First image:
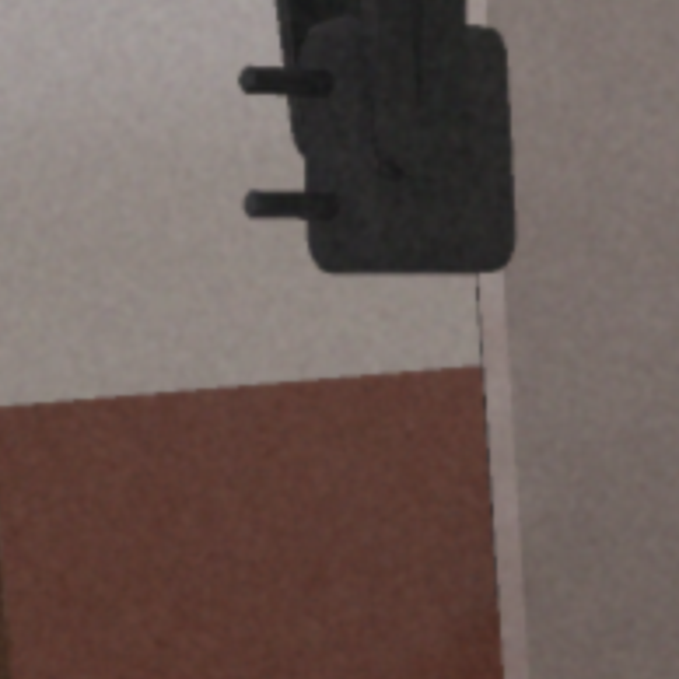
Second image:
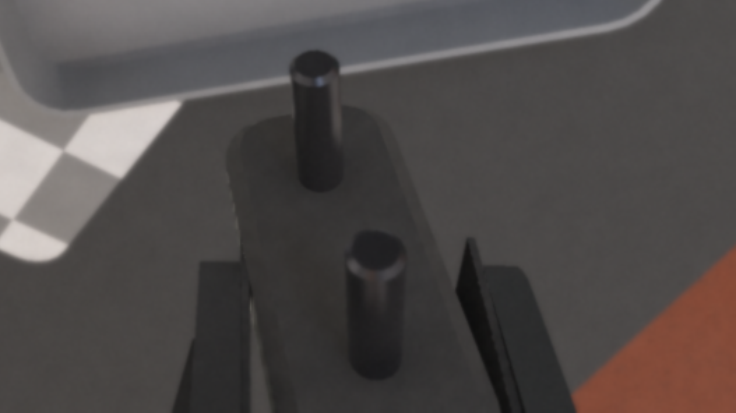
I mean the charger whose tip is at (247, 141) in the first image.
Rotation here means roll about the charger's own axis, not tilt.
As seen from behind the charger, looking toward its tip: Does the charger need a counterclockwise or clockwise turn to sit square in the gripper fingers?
counterclockwise
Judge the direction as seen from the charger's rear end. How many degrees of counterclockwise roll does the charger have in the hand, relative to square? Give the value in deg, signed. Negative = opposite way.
-9.9
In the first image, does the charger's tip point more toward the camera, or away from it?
toward
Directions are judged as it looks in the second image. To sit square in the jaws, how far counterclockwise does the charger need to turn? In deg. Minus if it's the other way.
-9.9
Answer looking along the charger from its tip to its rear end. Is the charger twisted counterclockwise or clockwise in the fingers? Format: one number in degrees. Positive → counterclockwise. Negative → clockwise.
9.9
